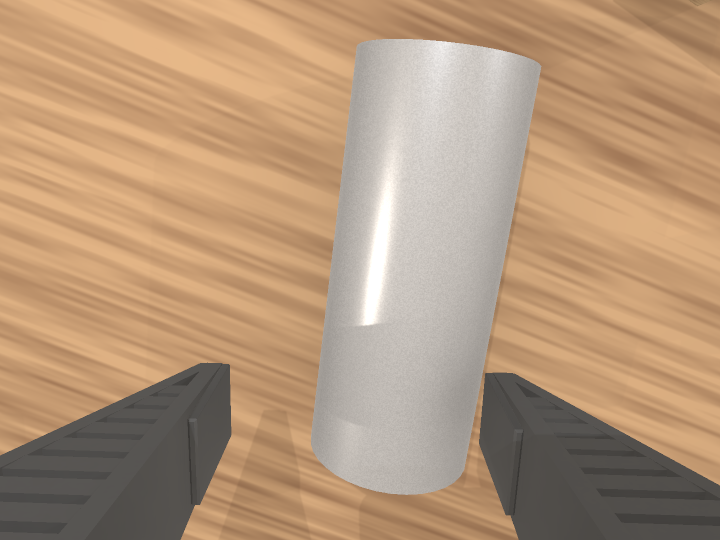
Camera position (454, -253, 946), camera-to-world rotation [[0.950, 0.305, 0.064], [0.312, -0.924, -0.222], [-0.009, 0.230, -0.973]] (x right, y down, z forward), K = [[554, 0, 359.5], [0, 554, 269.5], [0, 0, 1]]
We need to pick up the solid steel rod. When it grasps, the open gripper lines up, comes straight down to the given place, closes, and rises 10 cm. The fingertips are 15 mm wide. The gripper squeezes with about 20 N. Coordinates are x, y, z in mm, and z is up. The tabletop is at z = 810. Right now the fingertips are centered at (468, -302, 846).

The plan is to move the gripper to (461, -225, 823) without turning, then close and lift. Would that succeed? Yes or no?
No

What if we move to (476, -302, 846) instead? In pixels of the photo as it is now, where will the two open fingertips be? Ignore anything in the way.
(268, 411) and (518, 419)
